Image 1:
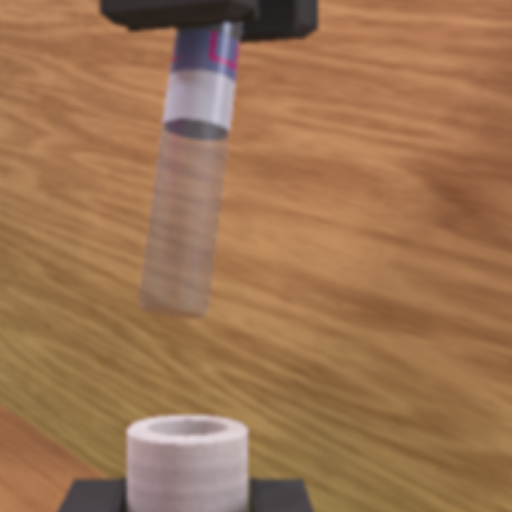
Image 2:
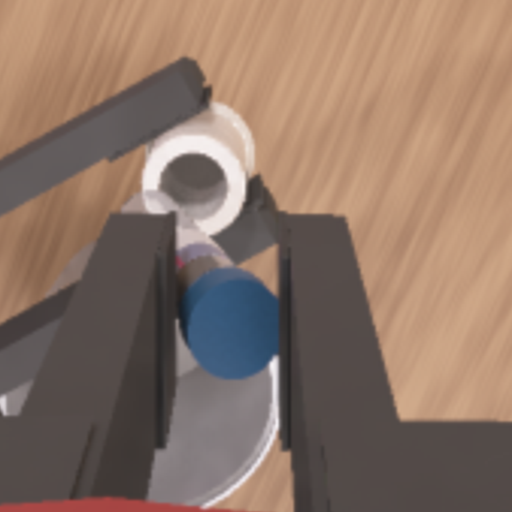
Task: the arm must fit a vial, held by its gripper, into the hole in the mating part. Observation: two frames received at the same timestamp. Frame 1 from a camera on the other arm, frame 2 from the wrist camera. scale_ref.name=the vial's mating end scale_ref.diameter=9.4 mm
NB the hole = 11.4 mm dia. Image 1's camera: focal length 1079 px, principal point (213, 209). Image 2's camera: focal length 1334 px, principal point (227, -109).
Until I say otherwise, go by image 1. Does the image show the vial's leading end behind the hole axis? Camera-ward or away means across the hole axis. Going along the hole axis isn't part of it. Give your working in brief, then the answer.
Image 1: leading end at (172, 313), hole at (187, 427)
Image 2: leading end at (148, 219), hole at (193, 187)
Let g be the gap along the axis, d the offset away from image 1's camera, and s the offset to the right in image 1
s ≈ -2.1 mm
In image 1 it looks 15.1 mm out along the axis: 0.98 g + 0.21 d = 15.1
In image 2 it looks -5.5 mm across the axis (right is positive): 0.73 d + 0.68 s = -5.5
Solving: g = 16.6 mm, d = -5.6 mm
So: no
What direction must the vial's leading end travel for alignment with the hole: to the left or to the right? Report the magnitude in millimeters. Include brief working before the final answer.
Leading end at (172, 313), hole at (187, 427)
Gap along the axis ≈ 16.7 mm
Pushed straight in, it lands at (172, 436)
Its miss has a component of 14.9 px to the left
Scale that way ≈ 7.24 px/mm
Offset = 14.9 / 7.24 = 2.1 mm
So: right, 2.1 mm
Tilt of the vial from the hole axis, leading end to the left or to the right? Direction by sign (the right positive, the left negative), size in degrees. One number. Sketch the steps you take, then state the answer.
Leading end at (172, 313)
30 mm back along its center line: (199, 102)
If it were straight, that would be at (172, 90)
The difference has a component of 27.3 px to the right
At about 7.23 px/mm, that's 27.3 / 7.23 = 3.8 mm
Its back end leans asin(3.8 / 30) = 7° that way, so its leading end points to the left
So: -7
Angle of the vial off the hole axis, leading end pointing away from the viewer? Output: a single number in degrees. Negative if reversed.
-14
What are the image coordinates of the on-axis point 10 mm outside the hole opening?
(187, 356)
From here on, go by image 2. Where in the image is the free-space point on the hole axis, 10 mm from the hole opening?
(190, 201)
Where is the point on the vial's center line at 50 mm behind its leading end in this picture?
(230, 321)
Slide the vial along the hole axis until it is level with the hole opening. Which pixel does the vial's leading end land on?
(157, 193)
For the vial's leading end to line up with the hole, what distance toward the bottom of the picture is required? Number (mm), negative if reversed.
-1.2
